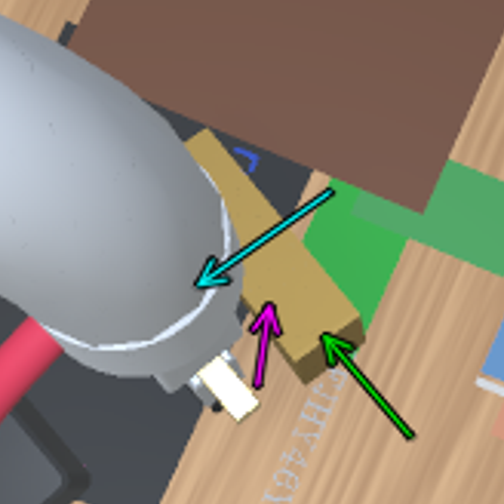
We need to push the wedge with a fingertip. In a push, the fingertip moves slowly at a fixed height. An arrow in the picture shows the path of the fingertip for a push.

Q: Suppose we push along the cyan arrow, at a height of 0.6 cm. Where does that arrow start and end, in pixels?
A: From (329, 192) to (199, 284)

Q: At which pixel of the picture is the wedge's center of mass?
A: (275, 277)

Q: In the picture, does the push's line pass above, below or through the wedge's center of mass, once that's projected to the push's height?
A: Above it

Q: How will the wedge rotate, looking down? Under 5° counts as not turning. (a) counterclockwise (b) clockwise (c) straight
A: a
